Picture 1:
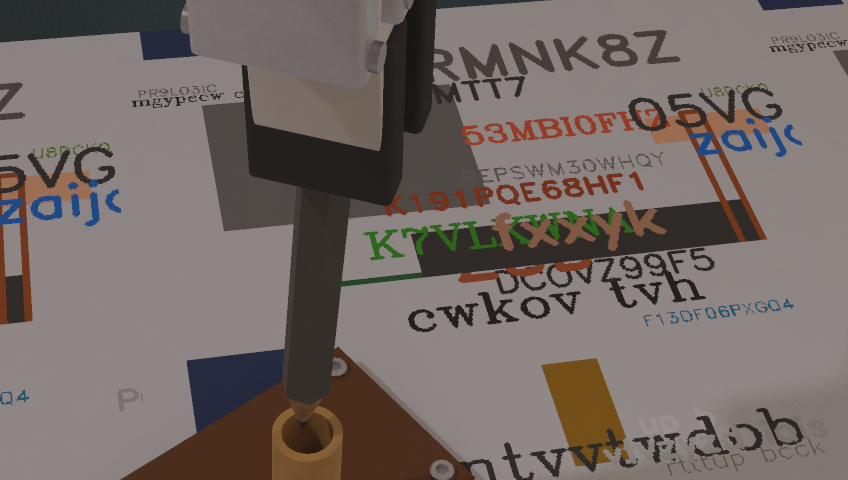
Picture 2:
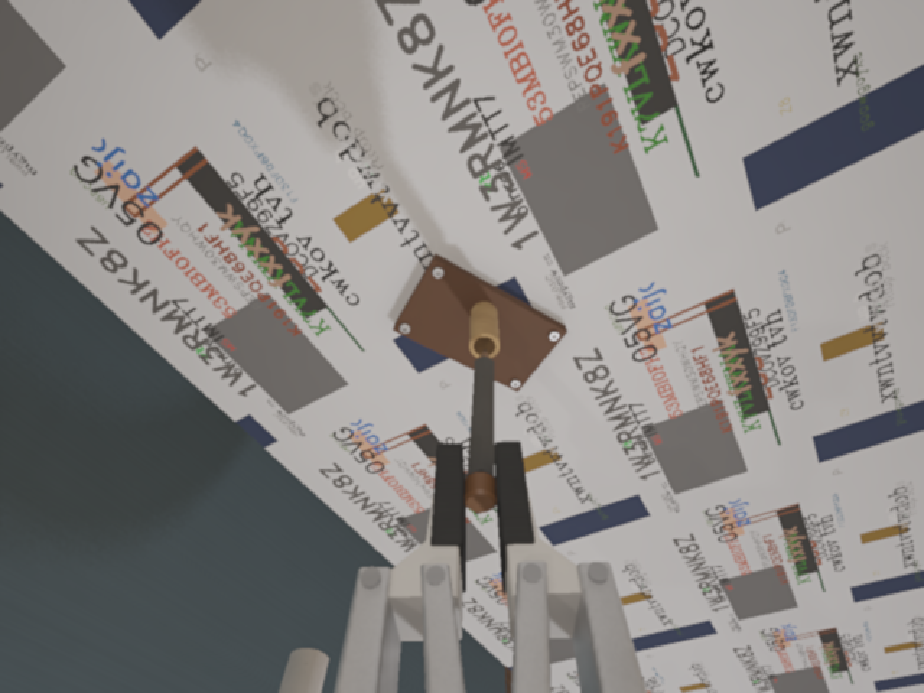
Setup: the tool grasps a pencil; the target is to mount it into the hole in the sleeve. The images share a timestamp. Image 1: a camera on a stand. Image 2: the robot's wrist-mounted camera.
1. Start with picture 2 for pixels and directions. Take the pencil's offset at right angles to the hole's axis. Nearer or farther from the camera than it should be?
farther

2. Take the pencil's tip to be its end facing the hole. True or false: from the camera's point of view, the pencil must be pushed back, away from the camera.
False

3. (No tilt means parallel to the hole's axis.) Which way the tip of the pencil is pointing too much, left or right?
It points too much to the right.

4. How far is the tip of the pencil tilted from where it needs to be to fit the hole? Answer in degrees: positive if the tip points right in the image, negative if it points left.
+2°

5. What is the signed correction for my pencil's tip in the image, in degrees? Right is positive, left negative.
-2°

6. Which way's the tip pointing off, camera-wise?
Away from the camera.

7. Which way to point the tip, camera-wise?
Toward the camera.

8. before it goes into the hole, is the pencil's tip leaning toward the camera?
no
